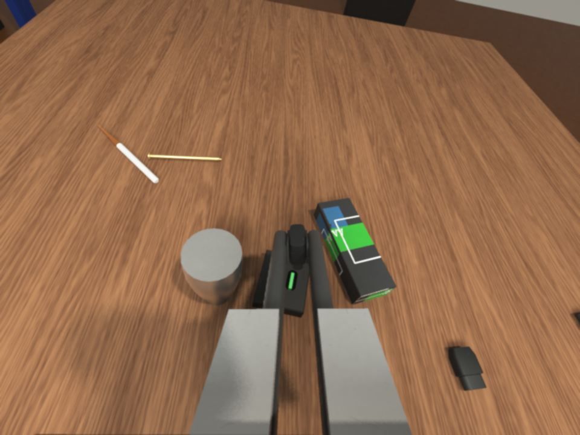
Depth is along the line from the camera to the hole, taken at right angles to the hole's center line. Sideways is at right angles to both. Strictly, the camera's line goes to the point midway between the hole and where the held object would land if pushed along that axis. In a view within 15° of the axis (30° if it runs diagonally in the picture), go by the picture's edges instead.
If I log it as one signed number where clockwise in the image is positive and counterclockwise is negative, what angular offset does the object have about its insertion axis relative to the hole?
-10°
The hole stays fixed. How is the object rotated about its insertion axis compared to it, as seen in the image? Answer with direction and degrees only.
counterclockwise 10 degrees
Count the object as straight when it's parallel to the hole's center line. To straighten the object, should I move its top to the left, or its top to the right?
Top to the right
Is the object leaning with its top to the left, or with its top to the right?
Top to the left
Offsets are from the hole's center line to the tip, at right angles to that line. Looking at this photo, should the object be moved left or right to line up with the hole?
It should be moved right.
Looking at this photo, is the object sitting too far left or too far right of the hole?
It's sitting too far left.
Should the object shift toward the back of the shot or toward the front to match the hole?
Toward the back
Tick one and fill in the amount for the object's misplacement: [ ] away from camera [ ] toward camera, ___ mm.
Toward camera, 4.8 mm
